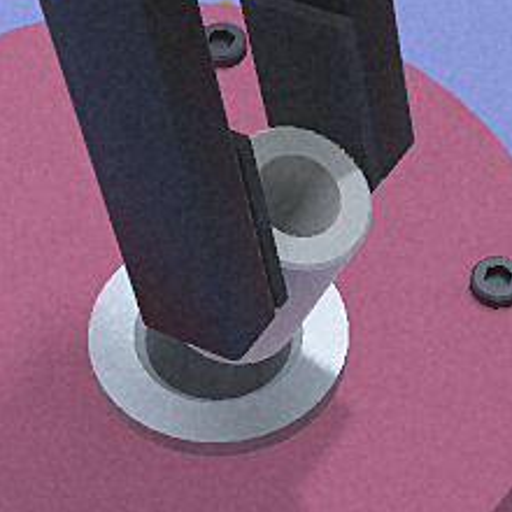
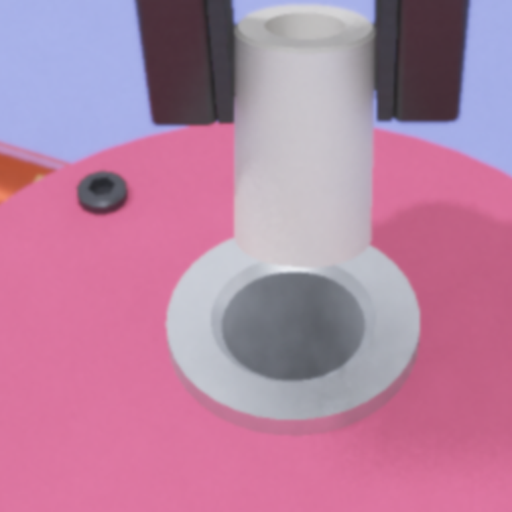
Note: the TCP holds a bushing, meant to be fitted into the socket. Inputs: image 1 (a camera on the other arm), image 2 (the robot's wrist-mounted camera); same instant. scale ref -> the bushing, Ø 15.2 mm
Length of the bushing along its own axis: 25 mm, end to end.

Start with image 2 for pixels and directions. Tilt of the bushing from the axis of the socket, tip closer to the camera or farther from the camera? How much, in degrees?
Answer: closer, 20°
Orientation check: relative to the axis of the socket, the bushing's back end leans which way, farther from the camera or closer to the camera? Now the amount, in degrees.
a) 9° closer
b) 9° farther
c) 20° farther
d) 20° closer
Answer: c
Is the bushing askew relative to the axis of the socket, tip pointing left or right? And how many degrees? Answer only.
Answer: left, 1°
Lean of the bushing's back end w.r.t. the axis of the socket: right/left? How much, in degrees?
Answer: right, 1°
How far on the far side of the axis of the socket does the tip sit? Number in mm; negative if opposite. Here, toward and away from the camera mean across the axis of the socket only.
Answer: 3
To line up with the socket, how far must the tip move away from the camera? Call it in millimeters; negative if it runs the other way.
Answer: -3
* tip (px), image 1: [232, 297]
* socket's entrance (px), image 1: [218, 331]
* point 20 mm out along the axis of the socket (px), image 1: [211, 220]
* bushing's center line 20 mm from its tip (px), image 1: [283, 217]
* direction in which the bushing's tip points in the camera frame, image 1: [-0.29, 0.36, 0.89]
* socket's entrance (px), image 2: [293, 317]
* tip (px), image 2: [302, 236]
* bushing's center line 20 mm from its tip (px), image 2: [304, 69]
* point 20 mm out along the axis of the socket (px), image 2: [291, 192]
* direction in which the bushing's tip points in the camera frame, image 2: [-0.01, 0.94, 0.33]
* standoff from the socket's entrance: 10 mm
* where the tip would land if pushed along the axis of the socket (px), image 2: [303, 297]
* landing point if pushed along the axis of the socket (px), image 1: [234, 351]
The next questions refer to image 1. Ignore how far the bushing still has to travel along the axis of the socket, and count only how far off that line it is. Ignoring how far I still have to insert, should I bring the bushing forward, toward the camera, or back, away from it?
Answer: I should bring it back.
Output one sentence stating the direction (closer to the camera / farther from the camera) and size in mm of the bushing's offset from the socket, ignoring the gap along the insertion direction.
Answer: The bushing is 3 mm closer to the camera.
